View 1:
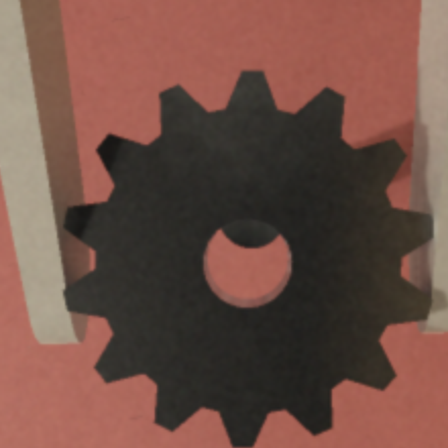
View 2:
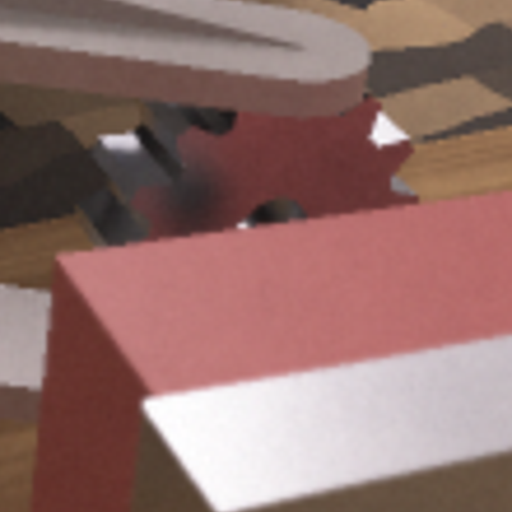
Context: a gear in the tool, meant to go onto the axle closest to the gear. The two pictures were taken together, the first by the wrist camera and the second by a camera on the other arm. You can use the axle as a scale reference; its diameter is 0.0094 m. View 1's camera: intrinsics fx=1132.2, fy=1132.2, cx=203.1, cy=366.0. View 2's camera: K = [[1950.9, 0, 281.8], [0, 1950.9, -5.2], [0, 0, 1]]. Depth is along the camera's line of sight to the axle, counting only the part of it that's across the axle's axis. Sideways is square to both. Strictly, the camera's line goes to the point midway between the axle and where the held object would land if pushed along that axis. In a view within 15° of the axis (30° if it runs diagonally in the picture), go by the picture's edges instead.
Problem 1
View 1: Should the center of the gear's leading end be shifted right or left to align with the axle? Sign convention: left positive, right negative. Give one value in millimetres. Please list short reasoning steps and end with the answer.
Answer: Leading end at [247, 258], axle at [252, 214]
Gap along the axis ≈ 11.4 mm
Pushed straight on, it lands at [248, 255]
Its miss has a component of 3.8 px left
Scale that way ≈ 7.39 px/mm
Offset = 3.8 / 7.39 = 0.5 mm
Answer: -0.5
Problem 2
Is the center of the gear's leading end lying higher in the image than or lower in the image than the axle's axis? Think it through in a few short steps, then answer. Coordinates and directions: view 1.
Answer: Leading end at [247, 258], axle at [252, 214]
Gap along the axis ≈ 11.4 mm
Pushed straight on, it lands at [248, 255]
Its miss has a component of 41.0 px down in the image
Scale that way ≈ 7.43 px/mm
Offset = 41.0 / 7.43 = 5.5 mm
Answer: Lower
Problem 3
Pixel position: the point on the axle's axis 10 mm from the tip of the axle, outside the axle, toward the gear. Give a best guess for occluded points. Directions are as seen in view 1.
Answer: [251, 214]
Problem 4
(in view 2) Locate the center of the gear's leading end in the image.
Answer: [272, 233]
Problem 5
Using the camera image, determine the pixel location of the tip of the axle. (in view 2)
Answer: [273, 291]
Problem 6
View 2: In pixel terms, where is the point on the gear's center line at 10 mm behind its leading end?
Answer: [238, 195]
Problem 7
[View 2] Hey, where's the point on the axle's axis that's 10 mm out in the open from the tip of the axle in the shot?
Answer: [237, 249]
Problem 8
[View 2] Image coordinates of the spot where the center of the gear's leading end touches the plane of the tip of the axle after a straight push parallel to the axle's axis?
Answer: [313, 279]
